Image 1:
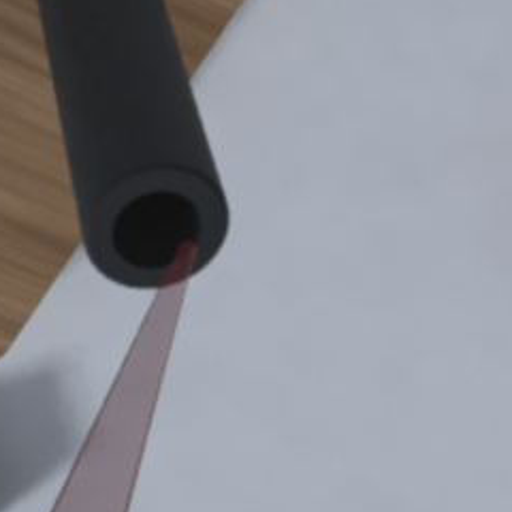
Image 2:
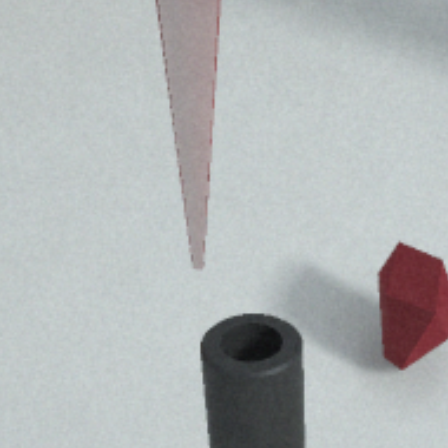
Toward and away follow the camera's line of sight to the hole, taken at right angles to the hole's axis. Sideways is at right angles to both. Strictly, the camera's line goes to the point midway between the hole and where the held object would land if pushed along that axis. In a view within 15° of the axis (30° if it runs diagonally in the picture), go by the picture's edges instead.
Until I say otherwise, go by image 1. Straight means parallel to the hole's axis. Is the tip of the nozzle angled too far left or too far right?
Too far right
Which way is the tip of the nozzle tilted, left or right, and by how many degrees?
Right, 19.4 degrees
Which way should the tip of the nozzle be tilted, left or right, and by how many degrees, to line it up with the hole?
Left, 19.4 degrees
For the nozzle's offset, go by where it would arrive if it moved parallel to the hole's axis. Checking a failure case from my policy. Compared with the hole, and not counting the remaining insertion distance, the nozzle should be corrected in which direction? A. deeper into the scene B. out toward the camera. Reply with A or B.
A
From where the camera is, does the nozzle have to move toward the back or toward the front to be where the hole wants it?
back
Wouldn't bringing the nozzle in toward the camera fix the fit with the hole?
No
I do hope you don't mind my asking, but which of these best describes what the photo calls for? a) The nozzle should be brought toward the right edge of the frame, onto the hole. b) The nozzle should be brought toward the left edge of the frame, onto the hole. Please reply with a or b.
b
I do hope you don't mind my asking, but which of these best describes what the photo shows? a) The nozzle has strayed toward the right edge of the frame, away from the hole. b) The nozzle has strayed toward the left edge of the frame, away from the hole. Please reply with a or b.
a
